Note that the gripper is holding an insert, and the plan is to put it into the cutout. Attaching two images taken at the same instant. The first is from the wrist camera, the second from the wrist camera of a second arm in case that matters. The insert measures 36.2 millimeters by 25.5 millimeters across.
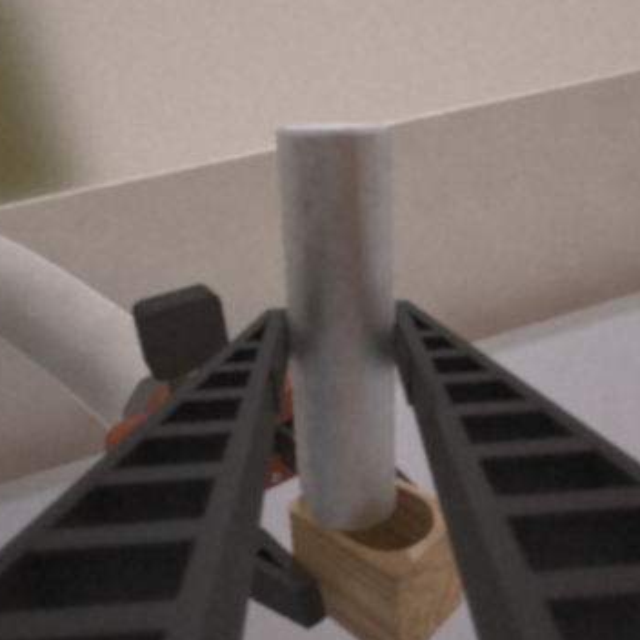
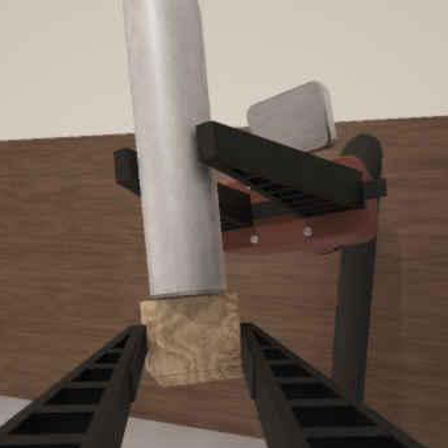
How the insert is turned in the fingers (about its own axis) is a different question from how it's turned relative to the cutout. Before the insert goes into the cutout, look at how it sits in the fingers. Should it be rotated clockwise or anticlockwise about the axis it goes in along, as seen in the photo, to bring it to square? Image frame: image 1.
It should be rotated clockwise.
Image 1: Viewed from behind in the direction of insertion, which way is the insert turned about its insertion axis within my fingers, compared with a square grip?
Anticlockwise
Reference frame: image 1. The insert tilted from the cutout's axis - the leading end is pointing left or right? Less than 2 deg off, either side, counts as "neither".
neither
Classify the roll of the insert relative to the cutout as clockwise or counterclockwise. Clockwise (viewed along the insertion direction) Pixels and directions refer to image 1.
clockwise
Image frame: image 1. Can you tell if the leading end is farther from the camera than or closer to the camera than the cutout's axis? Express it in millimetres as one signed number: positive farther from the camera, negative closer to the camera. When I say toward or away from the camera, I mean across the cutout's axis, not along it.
8.0
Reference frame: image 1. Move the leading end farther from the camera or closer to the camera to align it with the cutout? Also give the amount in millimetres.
8.0 mm closer
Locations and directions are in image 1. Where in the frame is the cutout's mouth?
(373, 509)
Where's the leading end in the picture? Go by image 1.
(345, 490)
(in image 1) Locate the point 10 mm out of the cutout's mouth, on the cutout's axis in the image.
(371, 478)
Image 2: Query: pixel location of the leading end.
(190, 296)
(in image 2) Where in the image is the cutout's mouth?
(184, 298)
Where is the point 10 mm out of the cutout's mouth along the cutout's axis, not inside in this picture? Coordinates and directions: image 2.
(182, 272)
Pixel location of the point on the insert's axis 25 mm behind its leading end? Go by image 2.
(184, 228)
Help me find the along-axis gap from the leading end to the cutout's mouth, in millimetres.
0.6
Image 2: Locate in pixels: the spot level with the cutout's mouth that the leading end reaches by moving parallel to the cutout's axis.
(190, 297)
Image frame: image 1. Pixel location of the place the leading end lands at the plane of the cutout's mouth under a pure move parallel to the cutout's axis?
(346, 492)
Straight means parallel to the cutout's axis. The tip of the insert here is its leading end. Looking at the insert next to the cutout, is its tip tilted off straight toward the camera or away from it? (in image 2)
Its tip is tilted off toward the camera.
